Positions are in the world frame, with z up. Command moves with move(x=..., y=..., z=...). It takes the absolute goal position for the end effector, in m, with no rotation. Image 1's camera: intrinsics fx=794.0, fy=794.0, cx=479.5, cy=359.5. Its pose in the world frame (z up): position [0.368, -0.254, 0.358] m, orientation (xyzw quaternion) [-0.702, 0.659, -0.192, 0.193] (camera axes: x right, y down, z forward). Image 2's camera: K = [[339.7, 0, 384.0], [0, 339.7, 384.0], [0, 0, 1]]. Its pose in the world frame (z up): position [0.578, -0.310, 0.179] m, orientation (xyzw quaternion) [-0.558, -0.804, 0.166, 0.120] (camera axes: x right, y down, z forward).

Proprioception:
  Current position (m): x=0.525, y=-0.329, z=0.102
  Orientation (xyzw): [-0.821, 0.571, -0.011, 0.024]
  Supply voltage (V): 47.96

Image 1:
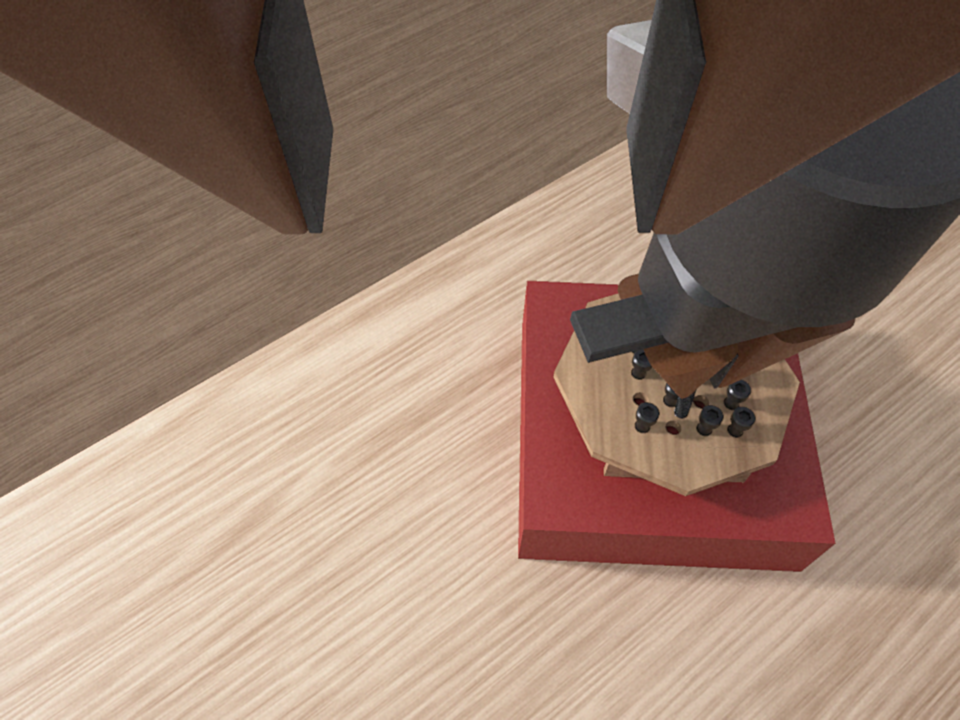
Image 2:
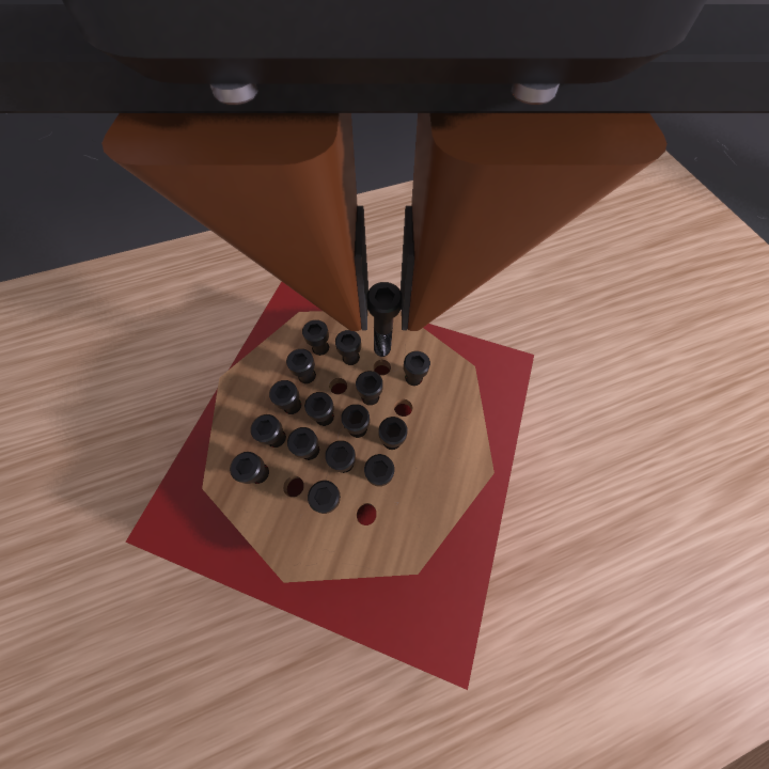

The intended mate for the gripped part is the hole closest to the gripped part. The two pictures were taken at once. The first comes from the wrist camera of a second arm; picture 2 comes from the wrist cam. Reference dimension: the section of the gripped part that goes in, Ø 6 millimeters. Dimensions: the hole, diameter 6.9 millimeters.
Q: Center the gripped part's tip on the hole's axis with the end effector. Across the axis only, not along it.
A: move(x=0.525, y=-0.329, z=0.102)
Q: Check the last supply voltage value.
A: 47.96 V
